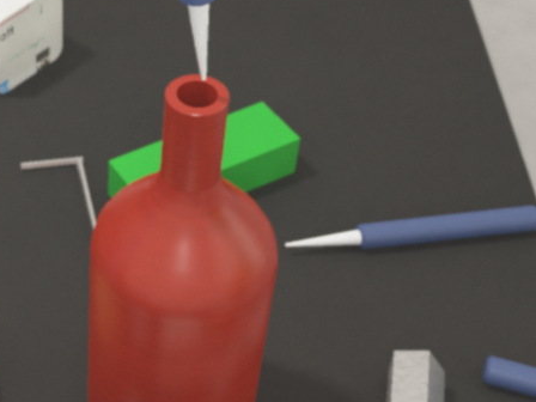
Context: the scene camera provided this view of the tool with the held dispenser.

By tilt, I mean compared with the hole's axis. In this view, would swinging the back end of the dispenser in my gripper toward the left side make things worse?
Yes
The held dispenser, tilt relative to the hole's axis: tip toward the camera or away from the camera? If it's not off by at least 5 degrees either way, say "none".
none
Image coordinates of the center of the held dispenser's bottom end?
(203, 79)
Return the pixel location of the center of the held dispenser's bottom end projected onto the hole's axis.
(198, 80)
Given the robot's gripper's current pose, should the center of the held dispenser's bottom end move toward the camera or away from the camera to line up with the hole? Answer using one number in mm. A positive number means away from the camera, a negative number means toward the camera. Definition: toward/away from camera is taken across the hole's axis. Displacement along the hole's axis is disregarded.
-1
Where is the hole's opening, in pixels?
(197, 94)
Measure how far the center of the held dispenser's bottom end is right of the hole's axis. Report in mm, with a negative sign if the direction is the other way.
1
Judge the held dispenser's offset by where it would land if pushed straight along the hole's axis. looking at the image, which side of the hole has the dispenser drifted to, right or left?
right
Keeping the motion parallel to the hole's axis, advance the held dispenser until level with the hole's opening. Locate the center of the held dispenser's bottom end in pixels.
(202, 93)
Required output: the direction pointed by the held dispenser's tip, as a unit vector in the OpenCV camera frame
[0.18, 0.72, 0.67]
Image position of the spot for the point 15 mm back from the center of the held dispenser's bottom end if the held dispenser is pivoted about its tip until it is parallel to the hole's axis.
(207, 36)
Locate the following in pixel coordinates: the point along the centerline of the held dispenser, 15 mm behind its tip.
(200, 38)
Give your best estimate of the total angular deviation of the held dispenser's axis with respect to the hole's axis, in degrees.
8 degrees
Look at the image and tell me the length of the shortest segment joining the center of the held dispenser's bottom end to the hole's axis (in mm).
2 mm
